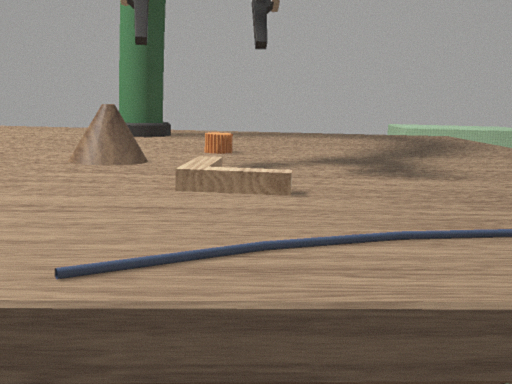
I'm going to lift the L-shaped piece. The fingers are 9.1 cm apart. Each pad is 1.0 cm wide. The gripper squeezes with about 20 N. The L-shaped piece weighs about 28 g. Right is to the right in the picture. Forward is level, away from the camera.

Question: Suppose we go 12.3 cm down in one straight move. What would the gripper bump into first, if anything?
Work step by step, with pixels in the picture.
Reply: Path of the gripper's tip: [201, 43] to [199, 187]
Height above the table: 10.9 cm to -1.4 cm
After 10.6 cm, a finger hits the table at [252, 172].
Answer: The table
